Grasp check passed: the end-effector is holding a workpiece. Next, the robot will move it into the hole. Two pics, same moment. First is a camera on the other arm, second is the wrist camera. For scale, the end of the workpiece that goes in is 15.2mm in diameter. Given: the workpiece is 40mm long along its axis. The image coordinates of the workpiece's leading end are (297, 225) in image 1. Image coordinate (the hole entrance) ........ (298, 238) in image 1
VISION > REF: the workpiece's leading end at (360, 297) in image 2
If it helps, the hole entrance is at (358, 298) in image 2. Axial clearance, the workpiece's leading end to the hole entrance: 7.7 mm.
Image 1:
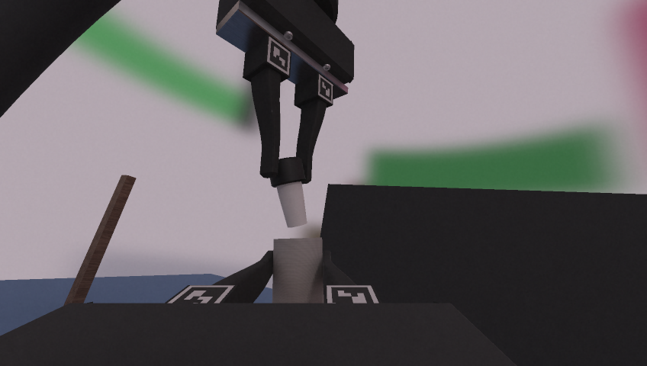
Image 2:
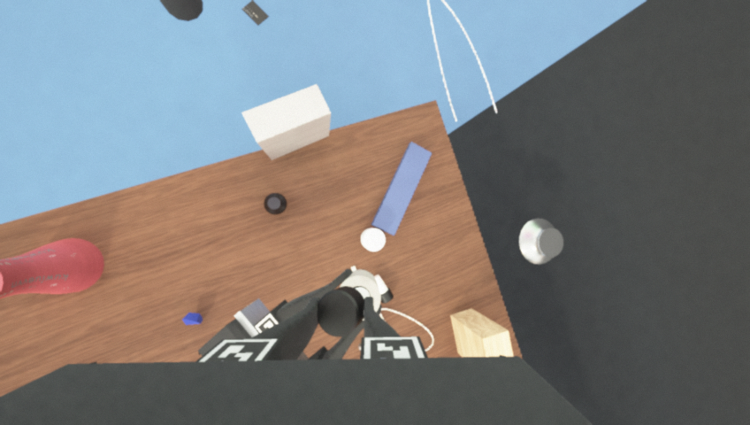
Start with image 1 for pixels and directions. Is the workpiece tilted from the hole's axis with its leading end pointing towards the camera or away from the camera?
Away
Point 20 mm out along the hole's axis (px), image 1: (298, 204)
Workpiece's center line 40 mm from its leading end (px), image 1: (284, 161)
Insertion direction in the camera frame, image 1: [0.03, 0.97, -0.24]
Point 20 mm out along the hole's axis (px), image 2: (357, 305)
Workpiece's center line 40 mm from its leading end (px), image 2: (336, 313)
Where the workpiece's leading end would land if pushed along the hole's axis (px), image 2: (360, 295)
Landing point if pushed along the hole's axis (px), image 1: (297, 238)
